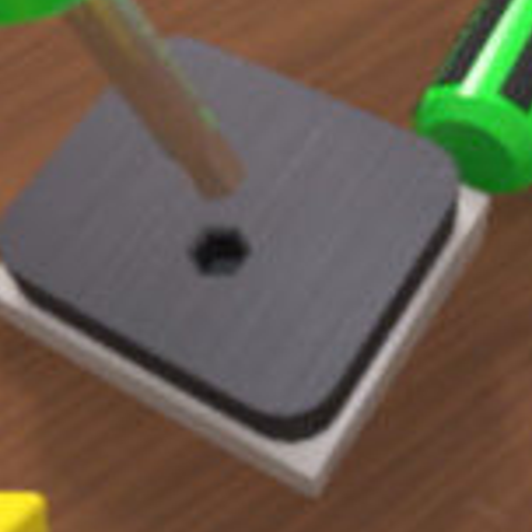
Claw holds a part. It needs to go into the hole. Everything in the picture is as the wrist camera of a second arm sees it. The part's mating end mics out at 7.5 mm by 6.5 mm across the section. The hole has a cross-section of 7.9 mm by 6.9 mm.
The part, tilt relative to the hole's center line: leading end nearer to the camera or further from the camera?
nearer

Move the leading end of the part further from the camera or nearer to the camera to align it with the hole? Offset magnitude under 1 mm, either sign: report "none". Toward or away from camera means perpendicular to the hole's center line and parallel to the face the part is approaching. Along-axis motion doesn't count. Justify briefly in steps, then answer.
Leading end at (221, 180), hole at (218, 250)
Gap along the axis ≈ 20.7 mm
Pushed straight in, it lands at (240, 260)
Its miss has a component of 14.7 px nearer to the camera
Scale that way ≈ 5.93 px/mm
Offset = 14.7 / 5.93 = 2.5 mm
So: further

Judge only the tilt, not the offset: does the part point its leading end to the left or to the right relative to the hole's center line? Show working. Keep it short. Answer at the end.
Leading end at (221, 180)
30 mm back along its center line: (112, 30)
If it were straight, that would be at (184, 23)
The difference has a component of 71.4 px to the left
At about 9.36 px/mm, that's 71.4 / 9.36 = 7.6 mm
Its rear end leans asin(7.6 / 30) = 15° that way, so its leading end points to the right
So: right

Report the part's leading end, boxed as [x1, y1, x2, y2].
[199, 160, 243, 200]

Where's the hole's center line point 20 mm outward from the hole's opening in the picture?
(197, 173)
